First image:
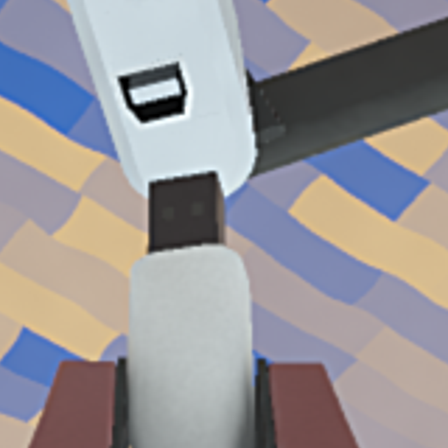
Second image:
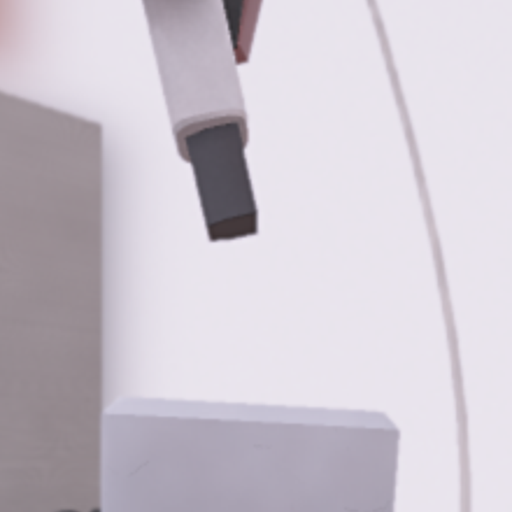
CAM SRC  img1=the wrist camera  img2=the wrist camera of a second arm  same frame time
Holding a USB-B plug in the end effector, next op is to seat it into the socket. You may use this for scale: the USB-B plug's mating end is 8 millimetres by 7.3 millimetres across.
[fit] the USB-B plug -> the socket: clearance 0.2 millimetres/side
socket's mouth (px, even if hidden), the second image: (241, 405)

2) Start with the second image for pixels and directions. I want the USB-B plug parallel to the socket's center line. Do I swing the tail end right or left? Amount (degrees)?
right, 15 deg
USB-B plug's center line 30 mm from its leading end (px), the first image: (191, 415)
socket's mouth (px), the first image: (155, 94)
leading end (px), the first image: (189, 194)
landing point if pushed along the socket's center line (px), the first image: (184, 100)
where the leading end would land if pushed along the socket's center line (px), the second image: (227, 403)
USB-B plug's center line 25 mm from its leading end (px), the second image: (190, 41)
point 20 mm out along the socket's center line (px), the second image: (246, 263)
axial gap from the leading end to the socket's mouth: 23.5 mm
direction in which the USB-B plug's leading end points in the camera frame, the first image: [0.00, -0.71, 0.70]
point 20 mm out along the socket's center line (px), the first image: (156, 172)

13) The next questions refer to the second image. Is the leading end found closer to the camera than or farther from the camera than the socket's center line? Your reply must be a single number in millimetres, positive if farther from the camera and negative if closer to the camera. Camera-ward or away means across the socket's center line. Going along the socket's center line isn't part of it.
-3.5

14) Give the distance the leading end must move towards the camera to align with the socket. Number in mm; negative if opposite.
-3.5

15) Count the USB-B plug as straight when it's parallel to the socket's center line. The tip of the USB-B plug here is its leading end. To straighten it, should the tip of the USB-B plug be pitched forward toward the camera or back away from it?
The tip should be pitched back away from the camera.

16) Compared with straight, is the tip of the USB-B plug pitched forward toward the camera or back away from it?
The tip is pitched forward toward the camera.
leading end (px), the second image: (233, 230)

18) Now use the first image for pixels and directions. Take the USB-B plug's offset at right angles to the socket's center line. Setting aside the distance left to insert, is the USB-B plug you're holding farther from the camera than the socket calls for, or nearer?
Farther

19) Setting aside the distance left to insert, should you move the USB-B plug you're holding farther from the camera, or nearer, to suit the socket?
Nearer
